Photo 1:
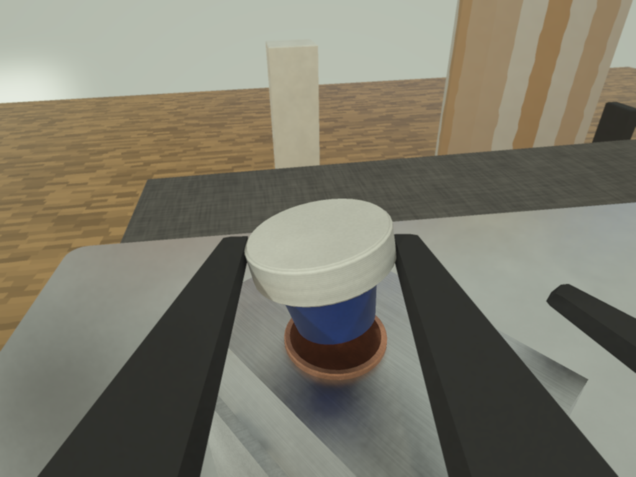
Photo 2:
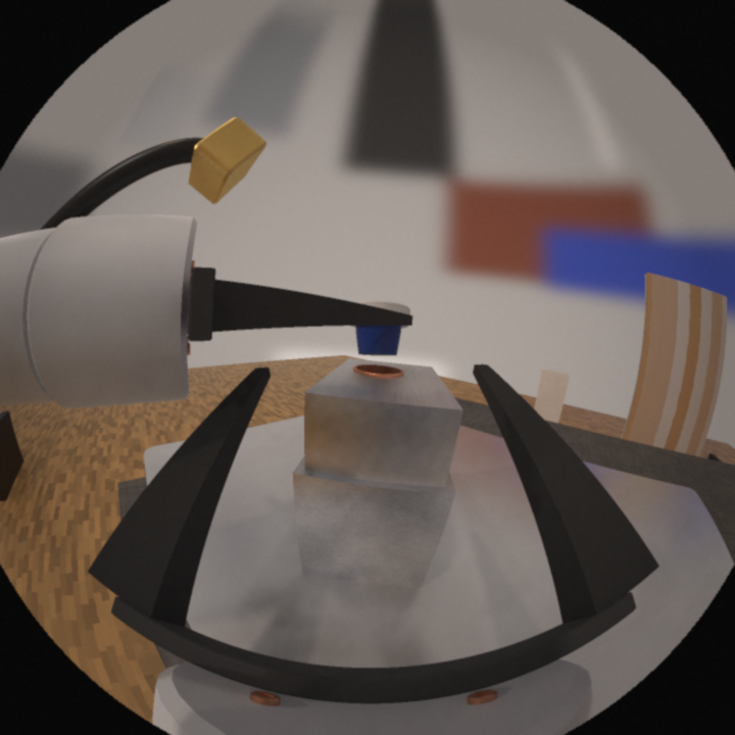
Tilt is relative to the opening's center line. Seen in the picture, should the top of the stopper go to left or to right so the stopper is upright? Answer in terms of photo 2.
right

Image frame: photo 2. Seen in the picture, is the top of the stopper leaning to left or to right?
left

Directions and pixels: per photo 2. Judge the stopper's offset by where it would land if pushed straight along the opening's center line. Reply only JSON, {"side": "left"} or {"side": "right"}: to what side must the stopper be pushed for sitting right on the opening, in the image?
{"side": "right"}

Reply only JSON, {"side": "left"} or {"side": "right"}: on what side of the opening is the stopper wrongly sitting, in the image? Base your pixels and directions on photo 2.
{"side": "left"}

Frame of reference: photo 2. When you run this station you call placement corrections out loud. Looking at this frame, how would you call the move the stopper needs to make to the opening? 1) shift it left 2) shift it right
2

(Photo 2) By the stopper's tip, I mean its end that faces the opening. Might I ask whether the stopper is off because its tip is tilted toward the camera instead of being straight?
Yes

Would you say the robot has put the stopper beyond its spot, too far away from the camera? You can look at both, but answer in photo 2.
No

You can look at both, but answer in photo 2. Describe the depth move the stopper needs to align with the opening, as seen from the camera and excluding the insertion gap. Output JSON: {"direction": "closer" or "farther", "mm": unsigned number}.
{"direction": "farther", "mm": 1.3}

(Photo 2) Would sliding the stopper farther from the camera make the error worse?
No
